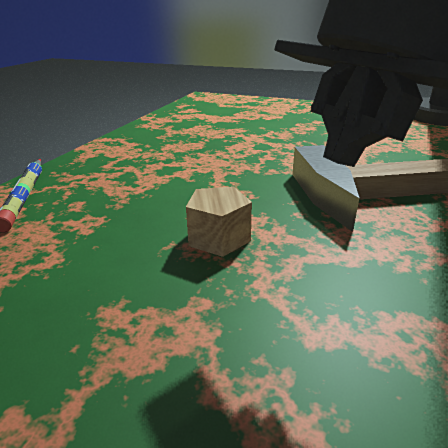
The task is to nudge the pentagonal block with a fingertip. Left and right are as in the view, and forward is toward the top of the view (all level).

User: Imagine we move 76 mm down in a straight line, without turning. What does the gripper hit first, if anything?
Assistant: Nothing
